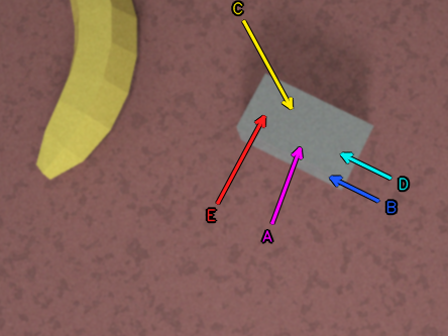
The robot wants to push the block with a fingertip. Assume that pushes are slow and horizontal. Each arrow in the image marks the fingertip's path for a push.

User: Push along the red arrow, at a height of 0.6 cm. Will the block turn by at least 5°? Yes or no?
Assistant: Yes
